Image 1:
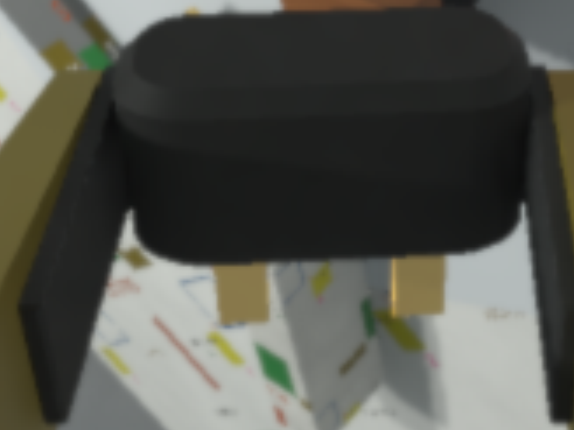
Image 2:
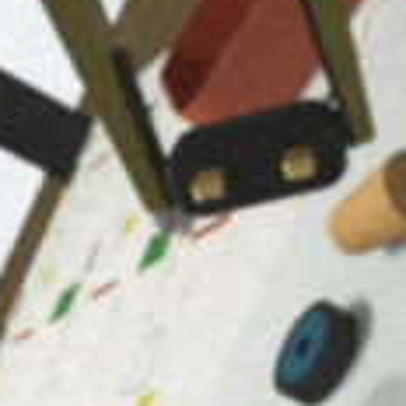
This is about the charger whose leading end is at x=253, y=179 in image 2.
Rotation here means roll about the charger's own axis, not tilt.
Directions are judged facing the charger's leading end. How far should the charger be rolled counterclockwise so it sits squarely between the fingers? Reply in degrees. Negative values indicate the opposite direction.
5
